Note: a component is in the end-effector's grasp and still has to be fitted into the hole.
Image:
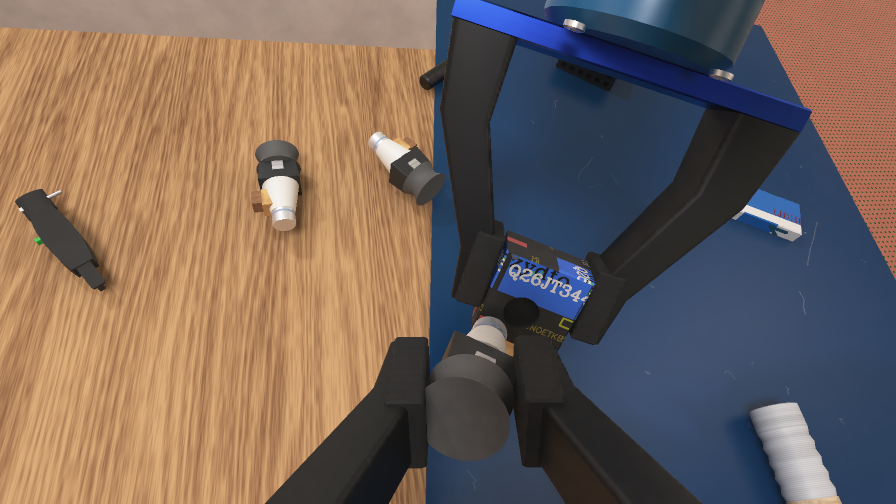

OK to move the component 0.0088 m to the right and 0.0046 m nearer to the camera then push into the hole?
No. Swing the component's back end 6° to the right and 5° further from the camera, pivoting on its tip. Then make that move, and push it straight in.
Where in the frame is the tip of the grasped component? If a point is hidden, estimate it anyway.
(489, 331)
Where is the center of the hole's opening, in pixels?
(521, 313)
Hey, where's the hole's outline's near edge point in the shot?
(521, 297)
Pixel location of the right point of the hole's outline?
(539, 313)
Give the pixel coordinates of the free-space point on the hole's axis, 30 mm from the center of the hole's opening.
(524, 377)
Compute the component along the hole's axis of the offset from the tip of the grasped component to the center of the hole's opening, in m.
0.0030
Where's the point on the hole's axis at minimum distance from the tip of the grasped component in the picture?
(521, 318)
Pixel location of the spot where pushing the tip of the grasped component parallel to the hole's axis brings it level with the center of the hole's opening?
(490, 326)
